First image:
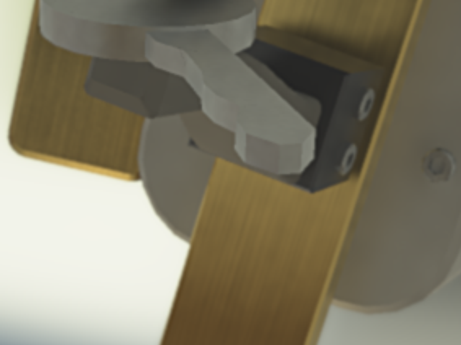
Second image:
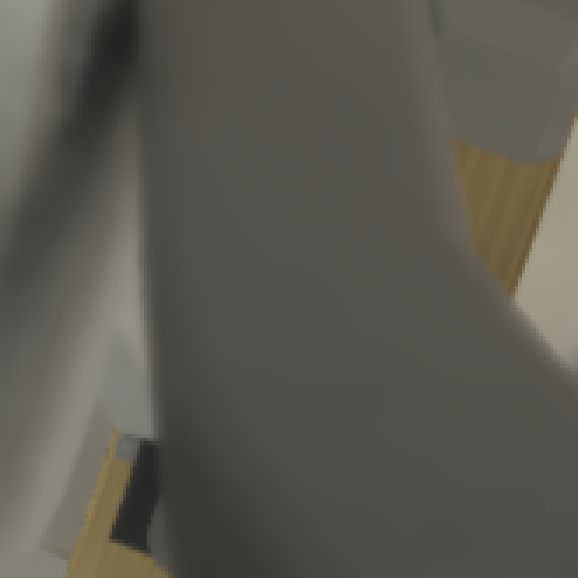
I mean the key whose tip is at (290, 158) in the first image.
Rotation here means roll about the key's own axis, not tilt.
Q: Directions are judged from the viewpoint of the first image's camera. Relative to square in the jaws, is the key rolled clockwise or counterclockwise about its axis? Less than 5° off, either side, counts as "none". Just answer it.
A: Counterclockwise
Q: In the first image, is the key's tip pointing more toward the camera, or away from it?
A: Toward
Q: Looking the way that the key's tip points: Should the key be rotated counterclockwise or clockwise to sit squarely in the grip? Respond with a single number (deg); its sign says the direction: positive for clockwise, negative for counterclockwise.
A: -16
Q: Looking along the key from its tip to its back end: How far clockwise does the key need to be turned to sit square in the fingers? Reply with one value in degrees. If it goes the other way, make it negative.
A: 16
